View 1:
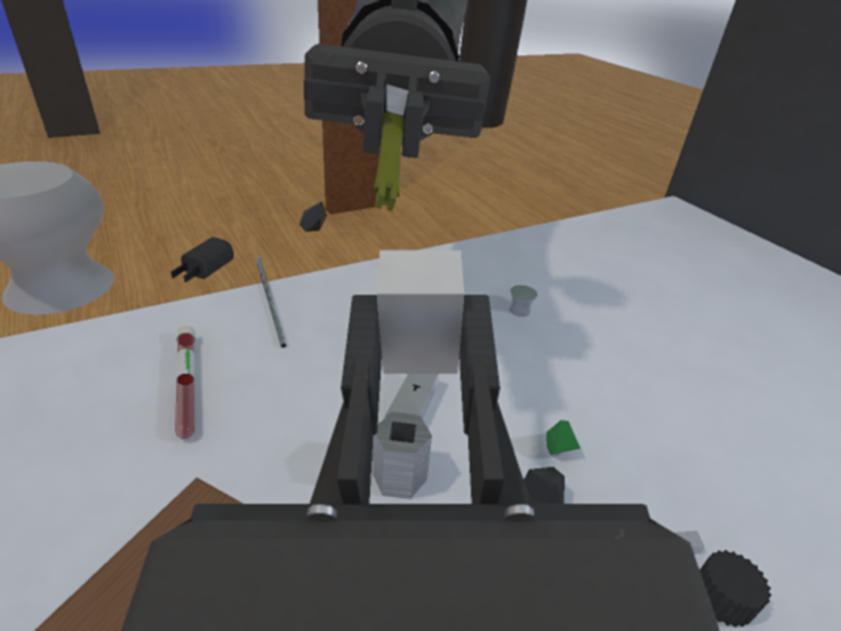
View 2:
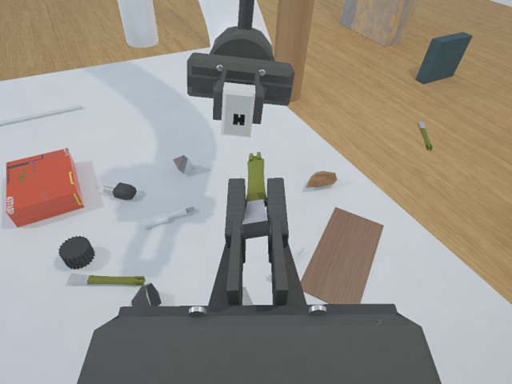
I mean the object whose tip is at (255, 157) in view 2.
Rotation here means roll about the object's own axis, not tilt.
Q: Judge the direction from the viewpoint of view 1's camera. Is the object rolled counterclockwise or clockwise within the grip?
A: Clockwise
